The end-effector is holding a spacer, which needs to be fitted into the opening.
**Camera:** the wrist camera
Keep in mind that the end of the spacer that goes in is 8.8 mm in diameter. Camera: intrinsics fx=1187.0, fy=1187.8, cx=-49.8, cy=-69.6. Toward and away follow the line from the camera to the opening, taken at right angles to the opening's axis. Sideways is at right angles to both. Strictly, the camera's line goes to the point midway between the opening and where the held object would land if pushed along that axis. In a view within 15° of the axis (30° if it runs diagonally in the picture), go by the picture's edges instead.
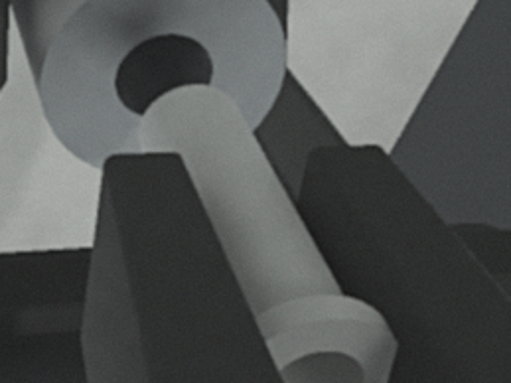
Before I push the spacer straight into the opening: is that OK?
Yes. It's lined up and straight, so guide it straight in.
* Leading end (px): (189, 128)
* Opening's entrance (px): (164, 76)
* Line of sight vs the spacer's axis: 40°
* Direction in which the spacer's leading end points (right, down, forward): [-0.11, -0.45, 0.89]
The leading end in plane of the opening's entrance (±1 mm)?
No
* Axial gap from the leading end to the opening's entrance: 0.008 m
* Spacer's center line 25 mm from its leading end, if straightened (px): (299, 353)
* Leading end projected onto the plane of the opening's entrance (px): (164, 76)
